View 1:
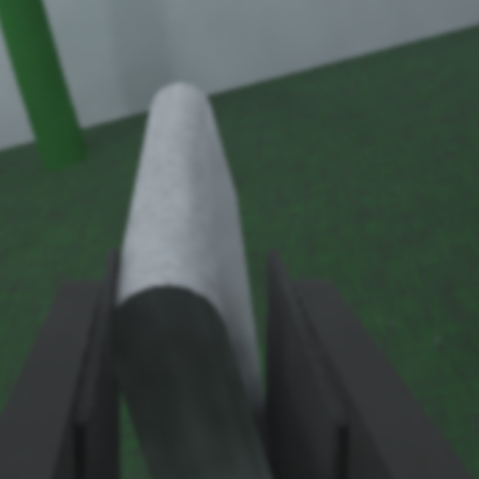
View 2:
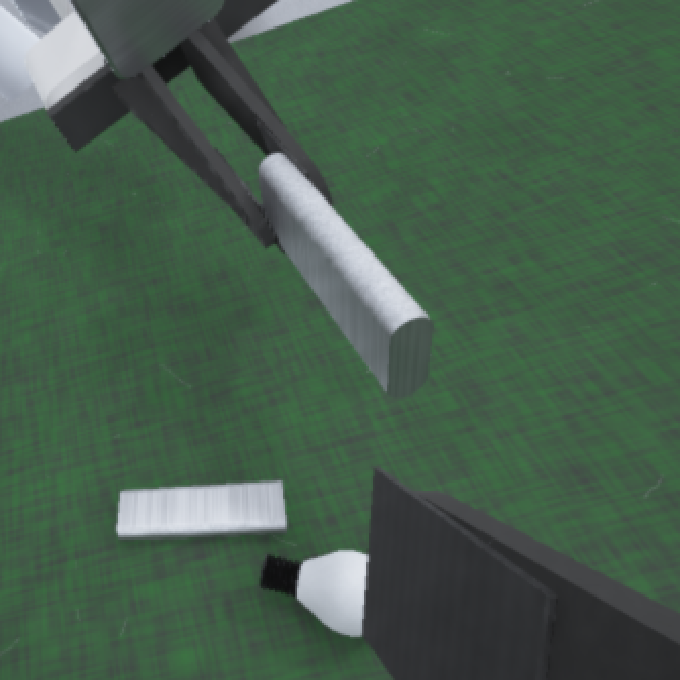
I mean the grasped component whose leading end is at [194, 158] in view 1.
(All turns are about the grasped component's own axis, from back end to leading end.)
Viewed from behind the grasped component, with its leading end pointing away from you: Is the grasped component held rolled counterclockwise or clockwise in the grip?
counterclockwise
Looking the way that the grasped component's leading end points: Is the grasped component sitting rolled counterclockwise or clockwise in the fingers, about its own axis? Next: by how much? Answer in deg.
counterclockwise, 16.4°
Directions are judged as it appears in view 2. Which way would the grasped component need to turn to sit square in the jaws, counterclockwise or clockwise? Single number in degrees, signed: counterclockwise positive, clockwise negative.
16.4
